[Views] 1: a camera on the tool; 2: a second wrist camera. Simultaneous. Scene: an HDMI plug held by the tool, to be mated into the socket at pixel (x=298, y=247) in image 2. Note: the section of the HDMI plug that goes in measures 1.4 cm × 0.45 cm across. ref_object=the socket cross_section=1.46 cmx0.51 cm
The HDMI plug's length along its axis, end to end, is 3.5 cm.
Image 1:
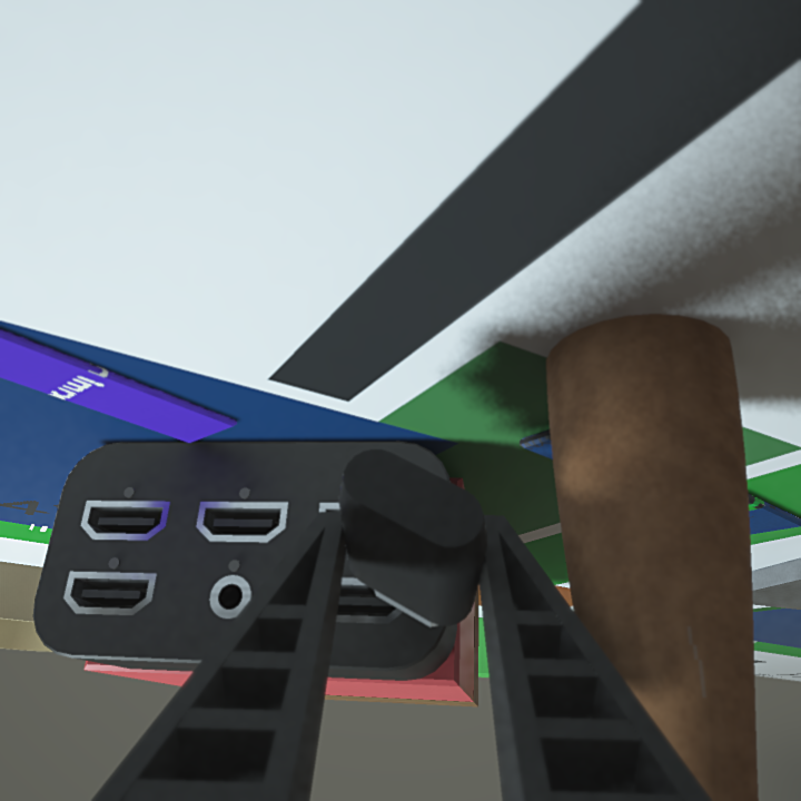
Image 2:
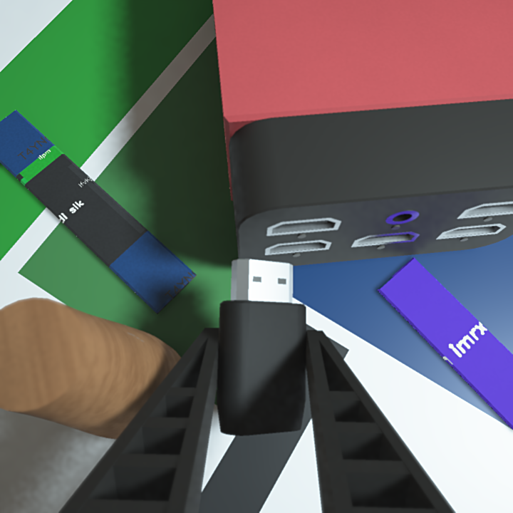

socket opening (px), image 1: (364, 523)
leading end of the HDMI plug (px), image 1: (410, 599)
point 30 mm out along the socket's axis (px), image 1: (326, 466)
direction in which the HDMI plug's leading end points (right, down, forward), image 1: [0.00, 0.57, 0.82]
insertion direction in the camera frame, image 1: [0.14, 0.42, 0.90]
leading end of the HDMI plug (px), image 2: (265, 261)
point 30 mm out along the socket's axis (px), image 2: (315, 365)
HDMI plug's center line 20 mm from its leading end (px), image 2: (263, 354)
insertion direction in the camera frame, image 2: [-0.10, -0.94, 0.33]
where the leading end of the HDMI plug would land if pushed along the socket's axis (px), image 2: (261, 228)
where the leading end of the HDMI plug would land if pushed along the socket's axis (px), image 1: (415, 607)

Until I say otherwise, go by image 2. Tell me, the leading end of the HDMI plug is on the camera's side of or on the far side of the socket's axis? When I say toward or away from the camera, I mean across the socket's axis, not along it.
camera's side

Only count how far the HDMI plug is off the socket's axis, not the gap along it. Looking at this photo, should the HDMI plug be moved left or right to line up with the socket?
It should be moved right.

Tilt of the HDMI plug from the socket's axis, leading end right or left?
right

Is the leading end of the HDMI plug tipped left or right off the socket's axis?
right

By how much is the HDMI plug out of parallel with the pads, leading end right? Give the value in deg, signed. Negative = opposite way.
0

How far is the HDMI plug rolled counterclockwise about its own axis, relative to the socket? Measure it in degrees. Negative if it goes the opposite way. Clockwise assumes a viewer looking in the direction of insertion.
-27

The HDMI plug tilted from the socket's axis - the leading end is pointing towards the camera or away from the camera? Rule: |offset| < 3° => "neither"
towards

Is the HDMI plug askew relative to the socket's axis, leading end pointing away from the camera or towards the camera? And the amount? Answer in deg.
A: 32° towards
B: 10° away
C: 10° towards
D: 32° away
C

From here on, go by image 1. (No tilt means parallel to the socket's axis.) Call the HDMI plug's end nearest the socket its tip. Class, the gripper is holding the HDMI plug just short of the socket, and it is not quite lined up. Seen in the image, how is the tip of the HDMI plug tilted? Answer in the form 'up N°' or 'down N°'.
down 10°

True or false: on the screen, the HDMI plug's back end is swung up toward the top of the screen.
True
